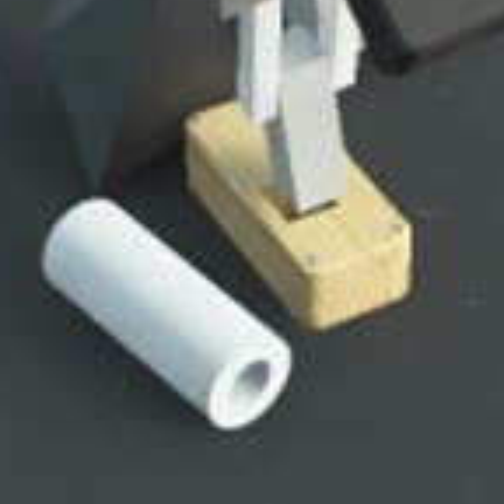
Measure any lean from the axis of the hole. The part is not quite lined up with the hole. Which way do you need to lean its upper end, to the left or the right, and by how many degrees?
To the right, 8°
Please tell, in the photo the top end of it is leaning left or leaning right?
left
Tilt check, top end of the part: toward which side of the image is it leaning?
Left
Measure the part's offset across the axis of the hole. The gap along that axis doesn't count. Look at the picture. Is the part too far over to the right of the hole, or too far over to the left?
right
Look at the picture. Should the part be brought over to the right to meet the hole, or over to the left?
left
